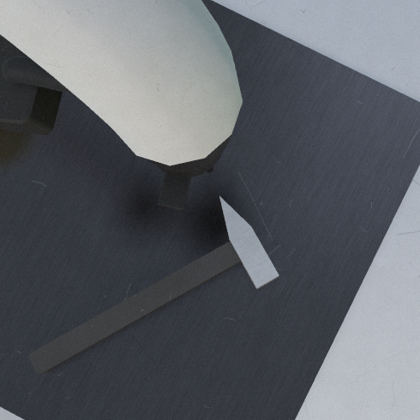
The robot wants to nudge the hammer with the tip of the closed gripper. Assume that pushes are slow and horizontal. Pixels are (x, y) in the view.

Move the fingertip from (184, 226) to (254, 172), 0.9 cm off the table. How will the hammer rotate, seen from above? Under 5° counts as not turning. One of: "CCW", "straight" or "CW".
CW

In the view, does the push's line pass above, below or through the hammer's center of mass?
Above it

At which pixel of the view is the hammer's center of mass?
(233, 256)

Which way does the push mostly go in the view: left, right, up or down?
right
